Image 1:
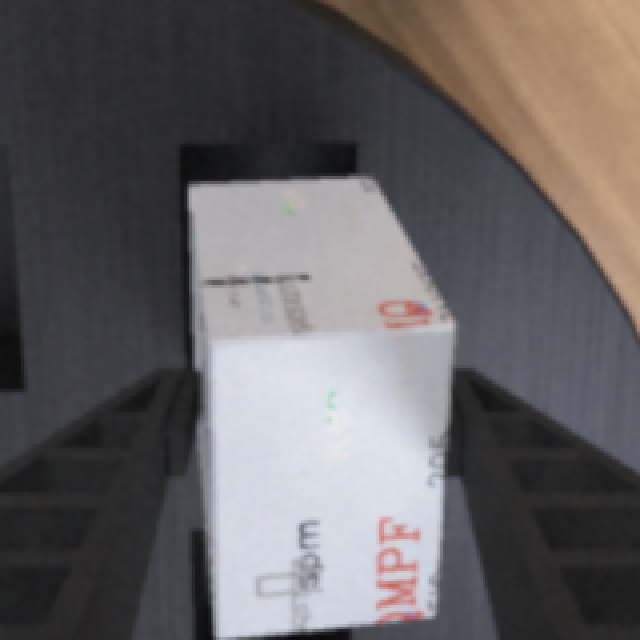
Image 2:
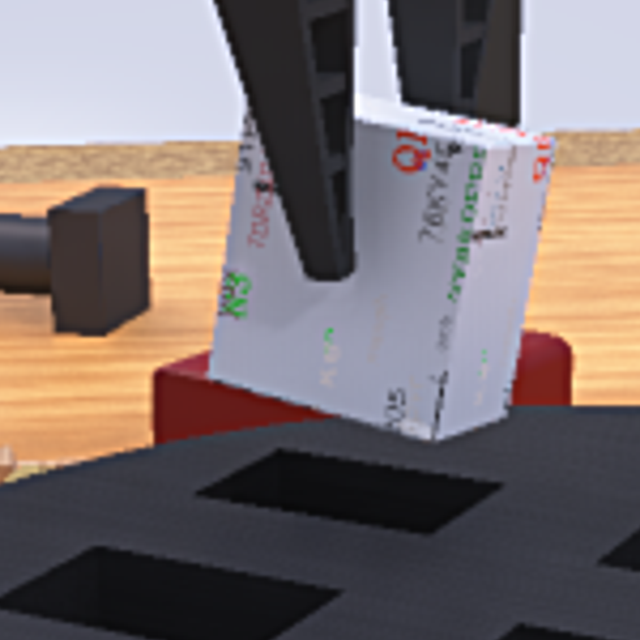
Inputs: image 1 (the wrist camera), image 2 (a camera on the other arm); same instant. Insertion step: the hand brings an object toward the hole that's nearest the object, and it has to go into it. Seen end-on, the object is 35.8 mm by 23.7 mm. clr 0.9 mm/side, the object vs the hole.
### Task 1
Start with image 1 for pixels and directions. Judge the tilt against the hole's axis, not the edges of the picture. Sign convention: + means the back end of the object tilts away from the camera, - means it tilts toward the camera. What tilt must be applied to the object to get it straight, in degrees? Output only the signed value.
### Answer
-7.0
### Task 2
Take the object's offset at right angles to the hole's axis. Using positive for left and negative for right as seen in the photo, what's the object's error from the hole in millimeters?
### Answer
-1.5 mm
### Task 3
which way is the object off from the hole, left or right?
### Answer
right
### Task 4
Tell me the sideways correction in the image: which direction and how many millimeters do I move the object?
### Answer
Left, 1.5 mm
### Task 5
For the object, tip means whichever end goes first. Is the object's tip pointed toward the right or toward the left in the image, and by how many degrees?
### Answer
Toward the left, 6.4°
